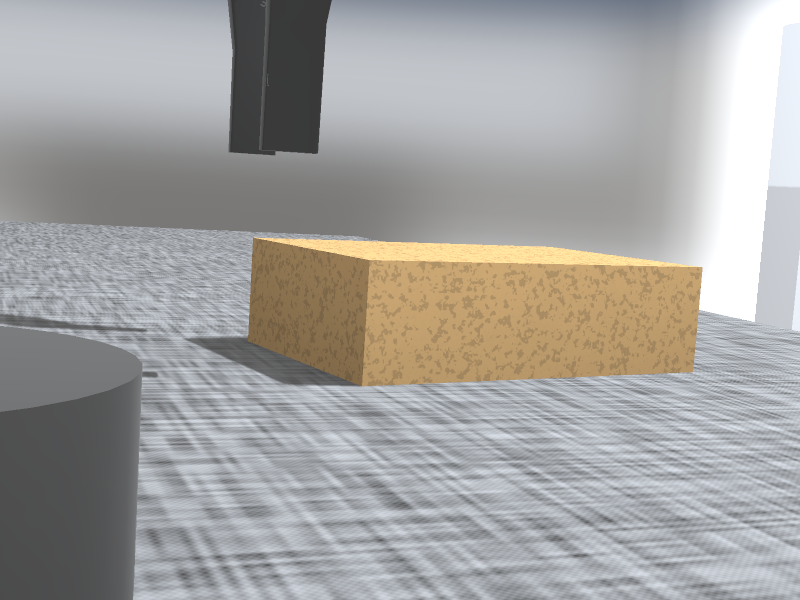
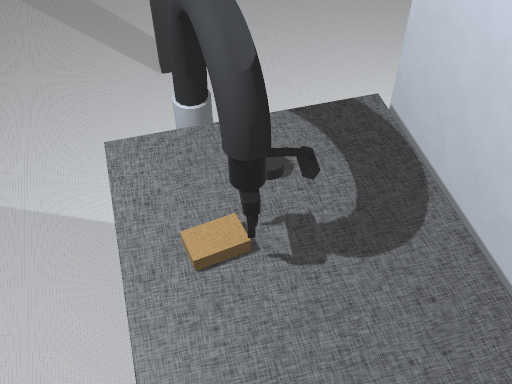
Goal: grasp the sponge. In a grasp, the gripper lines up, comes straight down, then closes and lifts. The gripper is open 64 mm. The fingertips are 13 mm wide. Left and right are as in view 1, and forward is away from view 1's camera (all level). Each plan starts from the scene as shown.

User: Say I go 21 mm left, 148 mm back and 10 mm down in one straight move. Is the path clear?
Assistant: Yes.

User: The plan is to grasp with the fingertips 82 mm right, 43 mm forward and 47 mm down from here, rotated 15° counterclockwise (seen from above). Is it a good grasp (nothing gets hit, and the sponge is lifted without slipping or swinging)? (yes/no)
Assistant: no
